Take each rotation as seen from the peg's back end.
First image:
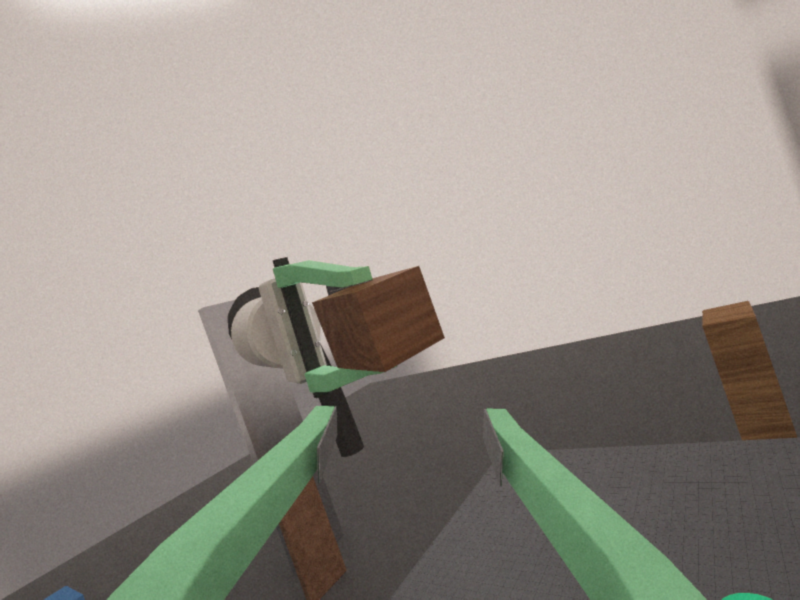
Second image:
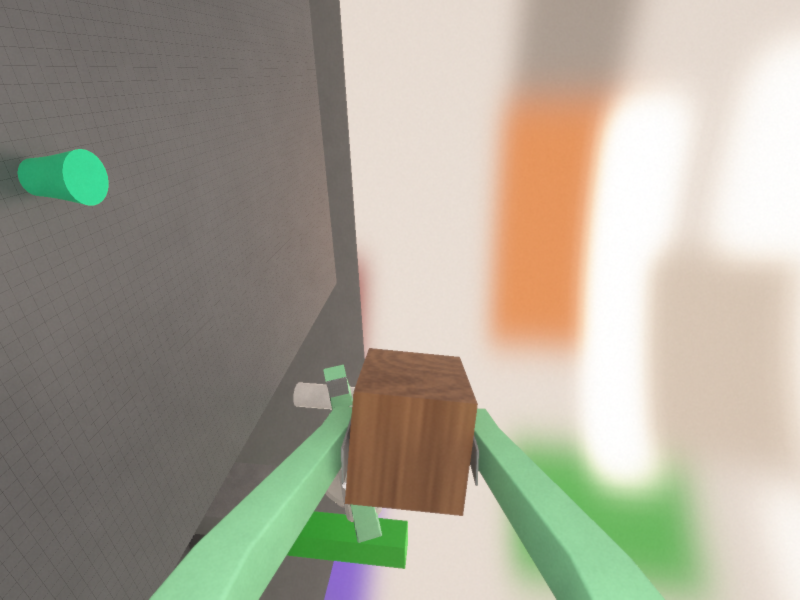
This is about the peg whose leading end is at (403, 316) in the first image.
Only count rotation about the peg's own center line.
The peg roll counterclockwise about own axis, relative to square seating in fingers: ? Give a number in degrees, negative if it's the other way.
-5
